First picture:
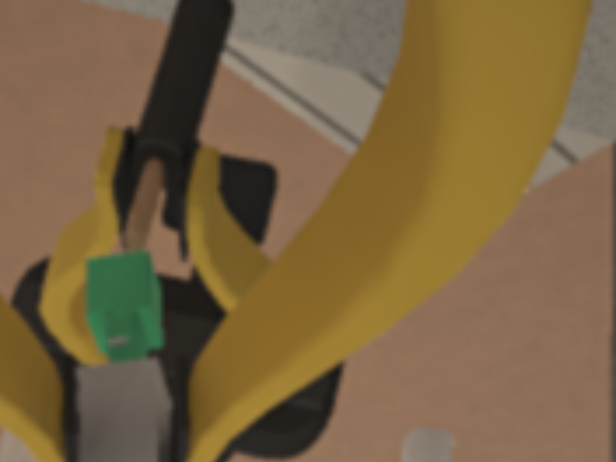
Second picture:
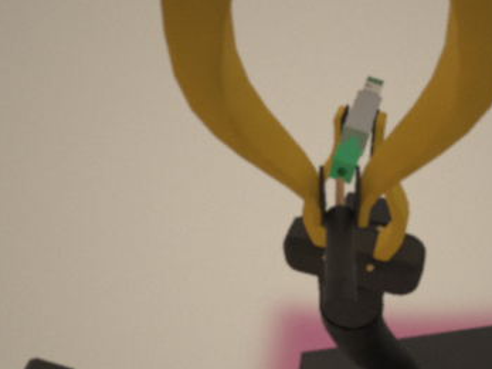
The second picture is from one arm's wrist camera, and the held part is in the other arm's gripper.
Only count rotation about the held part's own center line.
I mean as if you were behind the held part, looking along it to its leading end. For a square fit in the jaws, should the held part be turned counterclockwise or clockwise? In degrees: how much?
clockwise, 11.0°
